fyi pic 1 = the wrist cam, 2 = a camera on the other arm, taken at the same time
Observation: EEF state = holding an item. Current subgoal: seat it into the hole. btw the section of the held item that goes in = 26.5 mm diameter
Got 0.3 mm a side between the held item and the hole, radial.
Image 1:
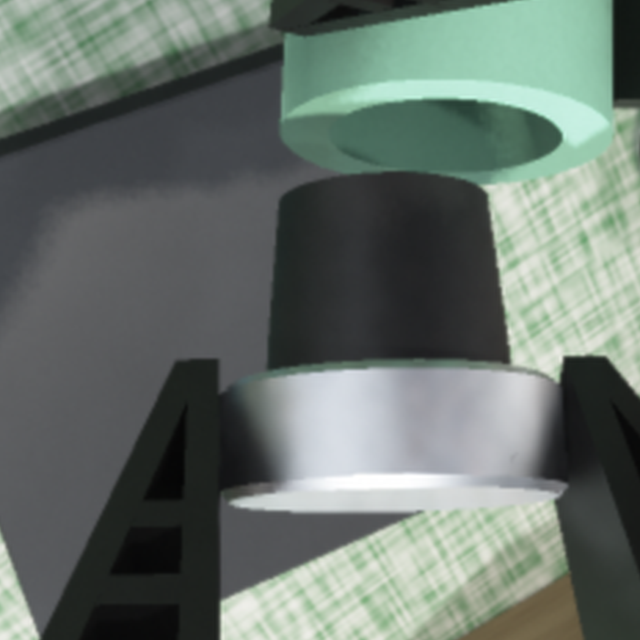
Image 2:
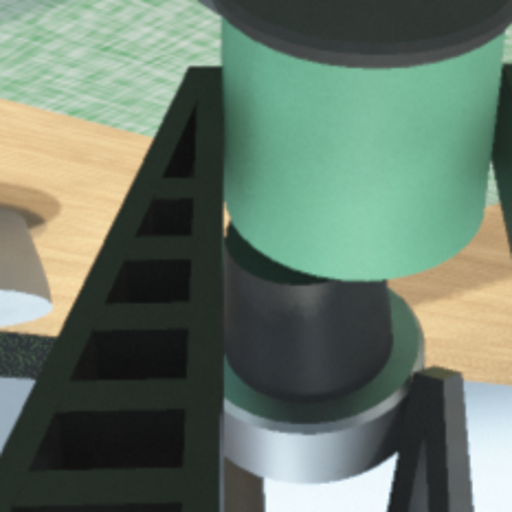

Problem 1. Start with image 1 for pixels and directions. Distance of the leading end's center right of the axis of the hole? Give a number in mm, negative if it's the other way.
-6.8
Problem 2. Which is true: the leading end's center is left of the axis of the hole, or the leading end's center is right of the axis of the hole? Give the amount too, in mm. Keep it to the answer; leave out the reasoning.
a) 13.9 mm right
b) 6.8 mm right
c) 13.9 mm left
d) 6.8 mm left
d
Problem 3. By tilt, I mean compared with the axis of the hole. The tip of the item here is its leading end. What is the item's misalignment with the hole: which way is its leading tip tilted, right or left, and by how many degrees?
Left, 4 degrees
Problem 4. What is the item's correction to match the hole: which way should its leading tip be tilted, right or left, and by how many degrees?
Right, 4 degrees
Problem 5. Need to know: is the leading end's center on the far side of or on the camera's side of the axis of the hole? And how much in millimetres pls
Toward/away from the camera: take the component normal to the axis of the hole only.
camera's side, 2.7 mm
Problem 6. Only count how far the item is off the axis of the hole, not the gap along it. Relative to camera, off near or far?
Near
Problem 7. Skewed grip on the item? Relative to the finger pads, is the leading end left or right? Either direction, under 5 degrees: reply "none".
none
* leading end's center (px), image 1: [382, 202]
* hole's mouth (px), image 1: [444, 138]
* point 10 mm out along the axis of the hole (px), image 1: [442, 221]
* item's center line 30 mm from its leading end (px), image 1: [391, 470]
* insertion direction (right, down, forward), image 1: [0.05, -0.96, 0.26]
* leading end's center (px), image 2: [302, 232]
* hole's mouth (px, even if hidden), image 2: [353, 190]
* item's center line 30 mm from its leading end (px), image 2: [310, 380]
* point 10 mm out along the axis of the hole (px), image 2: [351, 243]
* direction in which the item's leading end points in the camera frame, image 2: [-0.05, -0.89, -0.45]
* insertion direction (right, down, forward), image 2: [0.01, -0.88, -0.47]
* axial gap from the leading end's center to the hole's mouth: 8.7 mm
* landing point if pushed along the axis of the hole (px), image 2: [303, 186]
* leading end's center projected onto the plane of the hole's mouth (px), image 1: [385, 129]
